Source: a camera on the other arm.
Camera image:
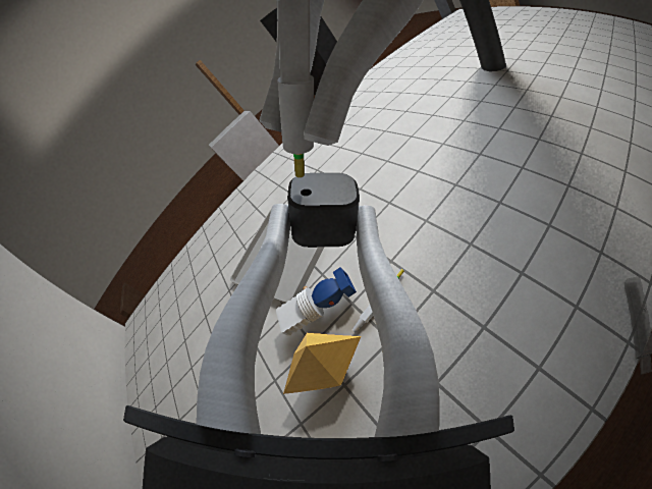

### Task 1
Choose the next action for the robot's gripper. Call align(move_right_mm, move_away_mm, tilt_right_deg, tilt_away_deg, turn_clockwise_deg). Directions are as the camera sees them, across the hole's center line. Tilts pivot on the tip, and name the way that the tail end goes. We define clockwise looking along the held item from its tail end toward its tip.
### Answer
align(2.0, -2.9, 0, 3, 0)
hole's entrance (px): x=306, y=192
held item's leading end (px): x=299, y=174
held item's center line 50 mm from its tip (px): x=294, y=39
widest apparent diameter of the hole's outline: 11 px
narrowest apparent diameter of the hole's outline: 7 px
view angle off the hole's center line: 51°
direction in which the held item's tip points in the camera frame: [-0.02, 0.61, 0.79]
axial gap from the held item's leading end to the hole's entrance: 6.3 mm
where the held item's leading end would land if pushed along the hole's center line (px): x=300, y=188
